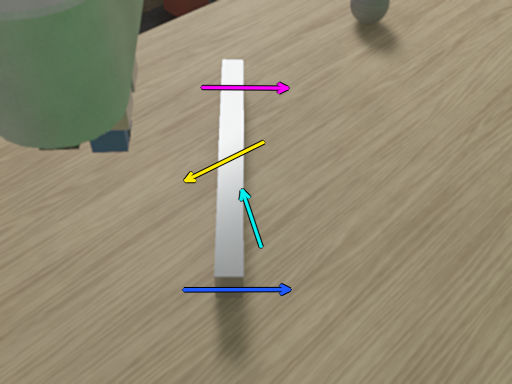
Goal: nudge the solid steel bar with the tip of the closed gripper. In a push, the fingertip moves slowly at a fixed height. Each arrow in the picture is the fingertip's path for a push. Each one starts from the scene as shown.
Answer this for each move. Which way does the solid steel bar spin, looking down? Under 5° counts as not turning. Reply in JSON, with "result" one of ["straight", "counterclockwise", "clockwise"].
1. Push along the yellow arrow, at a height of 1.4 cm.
{"result": "straight"}
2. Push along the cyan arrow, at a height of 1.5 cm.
{"result": "straight"}
